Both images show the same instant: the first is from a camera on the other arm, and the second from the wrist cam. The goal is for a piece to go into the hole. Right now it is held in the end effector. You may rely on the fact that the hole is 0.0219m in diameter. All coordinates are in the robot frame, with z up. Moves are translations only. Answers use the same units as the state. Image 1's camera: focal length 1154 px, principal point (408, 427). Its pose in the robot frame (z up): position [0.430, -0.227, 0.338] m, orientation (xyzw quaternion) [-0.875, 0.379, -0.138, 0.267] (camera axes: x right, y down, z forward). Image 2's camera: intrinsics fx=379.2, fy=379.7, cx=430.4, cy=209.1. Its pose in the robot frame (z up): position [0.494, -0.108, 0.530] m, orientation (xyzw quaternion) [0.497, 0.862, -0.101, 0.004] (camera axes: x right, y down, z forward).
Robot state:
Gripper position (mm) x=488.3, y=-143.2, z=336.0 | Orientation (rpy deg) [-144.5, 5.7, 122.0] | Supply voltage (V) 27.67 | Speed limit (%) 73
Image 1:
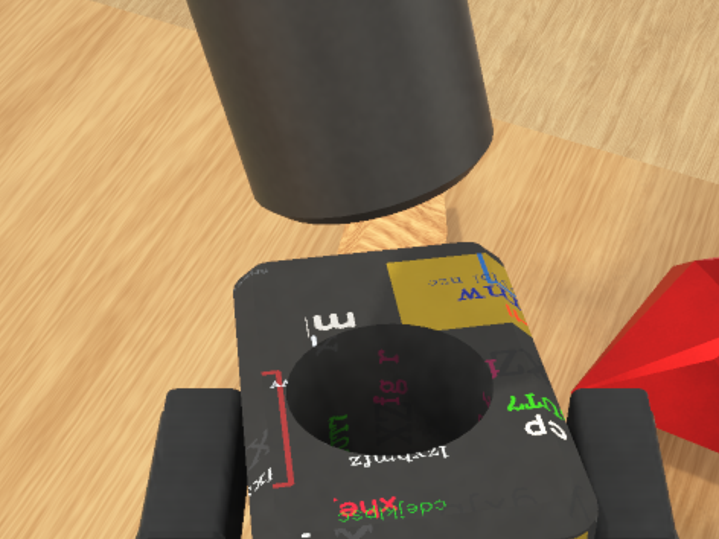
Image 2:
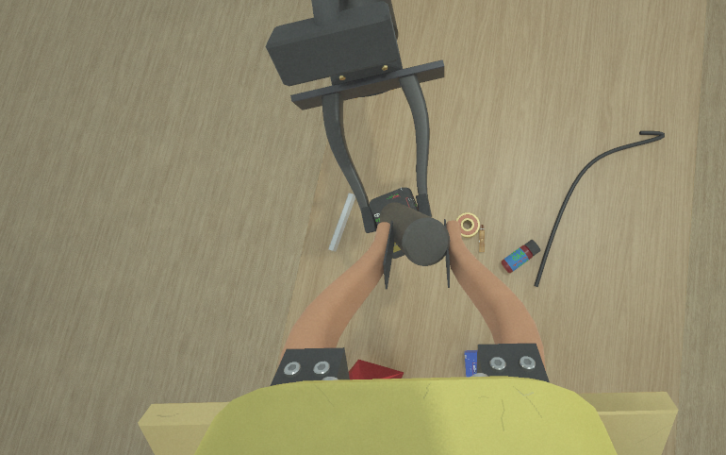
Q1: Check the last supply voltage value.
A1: 27.67 V
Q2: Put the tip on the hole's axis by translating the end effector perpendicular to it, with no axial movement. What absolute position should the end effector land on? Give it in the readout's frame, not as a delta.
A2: x=491.0, y=-141.4, z=335.3
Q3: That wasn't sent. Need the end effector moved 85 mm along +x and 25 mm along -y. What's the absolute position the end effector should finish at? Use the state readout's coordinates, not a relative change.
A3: x=573.3, y=-168.2, z=336.0
